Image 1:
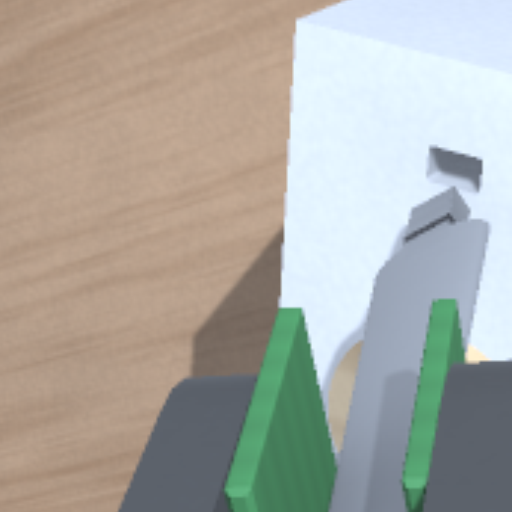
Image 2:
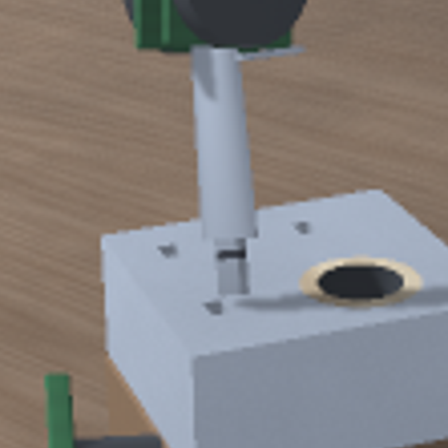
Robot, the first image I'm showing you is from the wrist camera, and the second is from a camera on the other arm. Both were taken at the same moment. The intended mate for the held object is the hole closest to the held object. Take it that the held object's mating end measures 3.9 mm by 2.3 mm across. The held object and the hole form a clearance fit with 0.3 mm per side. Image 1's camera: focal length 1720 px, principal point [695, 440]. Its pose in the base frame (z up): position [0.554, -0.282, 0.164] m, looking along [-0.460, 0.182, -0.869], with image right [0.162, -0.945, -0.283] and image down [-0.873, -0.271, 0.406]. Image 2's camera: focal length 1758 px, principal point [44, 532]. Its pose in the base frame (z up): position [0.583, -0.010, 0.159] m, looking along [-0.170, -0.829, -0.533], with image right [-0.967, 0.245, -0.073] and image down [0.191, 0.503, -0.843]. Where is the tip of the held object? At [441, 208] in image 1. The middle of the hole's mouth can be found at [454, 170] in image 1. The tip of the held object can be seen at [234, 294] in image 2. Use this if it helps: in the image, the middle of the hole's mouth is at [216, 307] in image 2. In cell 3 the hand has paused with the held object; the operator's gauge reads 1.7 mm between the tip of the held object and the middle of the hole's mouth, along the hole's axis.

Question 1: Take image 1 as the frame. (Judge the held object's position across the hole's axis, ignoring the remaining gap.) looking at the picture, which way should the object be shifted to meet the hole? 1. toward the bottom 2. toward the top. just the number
2

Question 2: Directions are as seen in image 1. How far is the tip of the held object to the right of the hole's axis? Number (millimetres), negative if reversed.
-0.5

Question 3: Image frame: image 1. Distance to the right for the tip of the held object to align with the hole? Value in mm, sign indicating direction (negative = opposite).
0.5

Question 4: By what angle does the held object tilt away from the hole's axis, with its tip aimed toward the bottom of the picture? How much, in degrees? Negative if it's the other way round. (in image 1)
-6

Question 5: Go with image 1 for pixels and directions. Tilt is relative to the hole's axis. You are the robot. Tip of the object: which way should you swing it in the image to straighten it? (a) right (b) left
a

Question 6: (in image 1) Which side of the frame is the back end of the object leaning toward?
Right

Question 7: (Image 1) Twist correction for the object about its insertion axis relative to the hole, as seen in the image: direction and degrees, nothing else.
clockwise 38°

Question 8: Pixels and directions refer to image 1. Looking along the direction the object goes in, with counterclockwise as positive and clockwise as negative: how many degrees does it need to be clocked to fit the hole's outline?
-38°
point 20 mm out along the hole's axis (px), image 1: [332, 250]
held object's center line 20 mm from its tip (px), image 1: [417, 329]
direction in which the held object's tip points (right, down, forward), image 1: [-0.05, -0.52, 0.85]
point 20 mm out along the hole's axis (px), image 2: [213, 178]
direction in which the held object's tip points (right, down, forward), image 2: [0.10, 0.97, 0.21]
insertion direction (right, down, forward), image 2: [0.07, 0.84, 0.53]
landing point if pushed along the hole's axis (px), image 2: [234, 304]
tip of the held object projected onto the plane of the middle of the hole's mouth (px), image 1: [449, 202]

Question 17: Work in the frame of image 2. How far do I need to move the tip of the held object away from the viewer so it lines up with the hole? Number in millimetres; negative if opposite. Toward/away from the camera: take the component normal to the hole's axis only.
-0.8

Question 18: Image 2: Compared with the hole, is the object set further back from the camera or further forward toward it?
Further back

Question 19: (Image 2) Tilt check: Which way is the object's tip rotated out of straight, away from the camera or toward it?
The tip is rotated 20° toward the camera.

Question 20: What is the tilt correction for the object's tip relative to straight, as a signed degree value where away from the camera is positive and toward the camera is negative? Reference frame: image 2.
+20°
